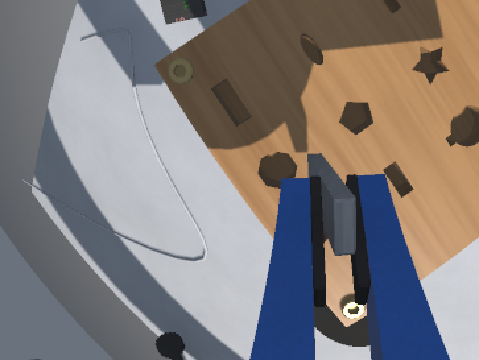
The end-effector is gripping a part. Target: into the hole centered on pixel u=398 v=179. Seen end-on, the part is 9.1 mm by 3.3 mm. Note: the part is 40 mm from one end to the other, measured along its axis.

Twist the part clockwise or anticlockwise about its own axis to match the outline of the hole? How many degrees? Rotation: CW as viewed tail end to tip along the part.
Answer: Anticlockwise, 32 degrees
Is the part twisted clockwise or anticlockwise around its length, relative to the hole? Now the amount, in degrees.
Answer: Clockwise, 32 degrees
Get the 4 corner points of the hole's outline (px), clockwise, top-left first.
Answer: (382, 170), (395, 160), (413, 189), (401, 198)
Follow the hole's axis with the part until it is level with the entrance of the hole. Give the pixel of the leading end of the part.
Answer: (311, 164)
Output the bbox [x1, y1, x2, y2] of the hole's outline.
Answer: [382, 160, 413, 198]
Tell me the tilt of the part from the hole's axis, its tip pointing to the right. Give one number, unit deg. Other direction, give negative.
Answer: -1
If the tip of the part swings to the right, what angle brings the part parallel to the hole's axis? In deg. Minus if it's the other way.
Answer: +1
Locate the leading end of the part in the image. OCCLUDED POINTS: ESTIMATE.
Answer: (314, 171)
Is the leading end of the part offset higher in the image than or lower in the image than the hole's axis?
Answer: Higher
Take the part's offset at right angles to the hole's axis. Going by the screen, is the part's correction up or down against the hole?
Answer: The correction is down on the screen.
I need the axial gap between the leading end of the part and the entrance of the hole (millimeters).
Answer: 8.2 mm
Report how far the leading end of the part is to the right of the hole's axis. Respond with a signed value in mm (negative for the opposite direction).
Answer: -23.4
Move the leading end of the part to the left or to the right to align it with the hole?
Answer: Right
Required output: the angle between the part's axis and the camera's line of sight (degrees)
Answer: 14 degrees
